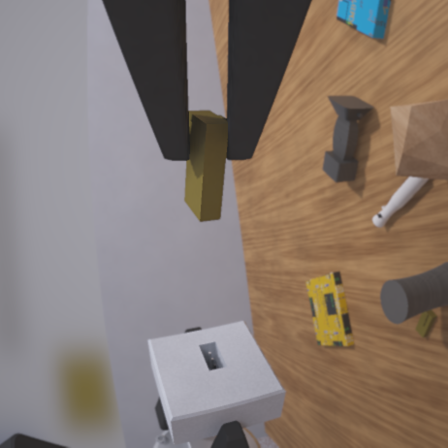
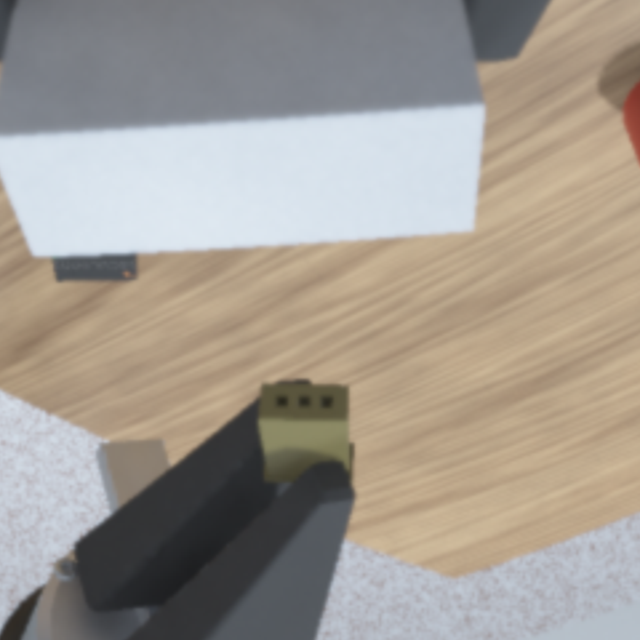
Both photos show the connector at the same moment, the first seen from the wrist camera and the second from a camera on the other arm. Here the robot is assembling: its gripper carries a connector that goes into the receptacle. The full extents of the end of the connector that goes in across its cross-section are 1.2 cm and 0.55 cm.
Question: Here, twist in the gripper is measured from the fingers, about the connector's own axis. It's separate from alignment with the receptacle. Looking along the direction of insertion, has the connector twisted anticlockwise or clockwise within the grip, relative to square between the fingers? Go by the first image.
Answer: anticlockwise

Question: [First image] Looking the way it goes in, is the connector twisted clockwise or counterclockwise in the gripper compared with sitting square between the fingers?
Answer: It's twisted counterclockwise in the gripper.

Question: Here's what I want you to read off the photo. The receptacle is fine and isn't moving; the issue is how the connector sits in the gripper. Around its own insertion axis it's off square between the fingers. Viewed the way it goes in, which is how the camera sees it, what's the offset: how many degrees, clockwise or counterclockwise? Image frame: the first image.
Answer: 21 degrees counterclockwise

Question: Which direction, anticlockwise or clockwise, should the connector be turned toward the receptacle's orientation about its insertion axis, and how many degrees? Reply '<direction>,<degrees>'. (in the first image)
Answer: clockwise,5

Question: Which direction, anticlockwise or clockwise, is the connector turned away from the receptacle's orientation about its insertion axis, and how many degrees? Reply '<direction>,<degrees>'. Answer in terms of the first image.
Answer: anticlockwise,5

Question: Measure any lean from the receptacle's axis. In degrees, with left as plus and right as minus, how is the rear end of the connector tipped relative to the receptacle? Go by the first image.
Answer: -4°

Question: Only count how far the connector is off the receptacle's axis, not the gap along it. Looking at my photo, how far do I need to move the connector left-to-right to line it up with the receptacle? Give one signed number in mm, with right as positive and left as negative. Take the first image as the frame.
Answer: +2.7 mm

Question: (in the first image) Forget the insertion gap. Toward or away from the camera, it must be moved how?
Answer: Away from the camera
